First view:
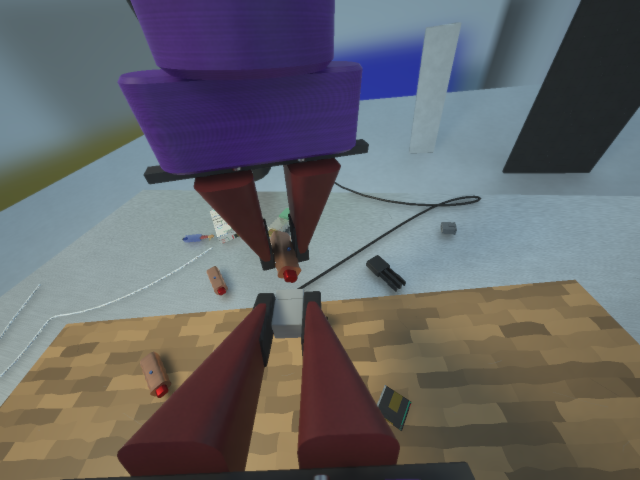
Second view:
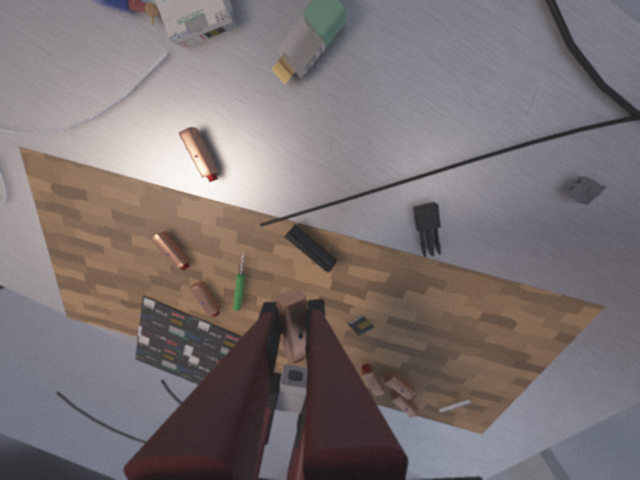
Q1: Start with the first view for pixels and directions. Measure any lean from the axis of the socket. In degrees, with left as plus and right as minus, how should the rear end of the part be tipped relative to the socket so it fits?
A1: -16°
